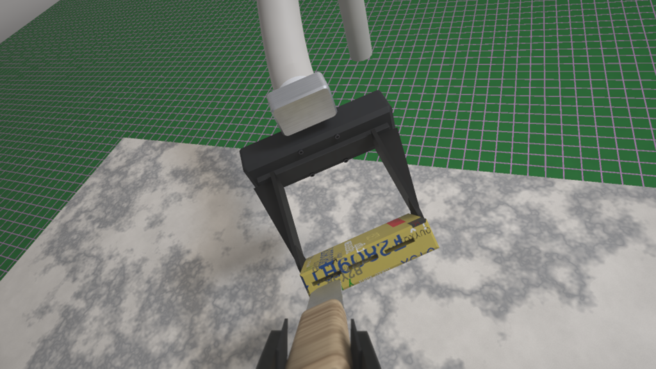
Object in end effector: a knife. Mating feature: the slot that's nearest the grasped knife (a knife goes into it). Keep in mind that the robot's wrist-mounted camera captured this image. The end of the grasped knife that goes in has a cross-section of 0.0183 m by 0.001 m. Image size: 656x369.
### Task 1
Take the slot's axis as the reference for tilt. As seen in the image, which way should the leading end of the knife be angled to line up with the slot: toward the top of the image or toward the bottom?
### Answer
top
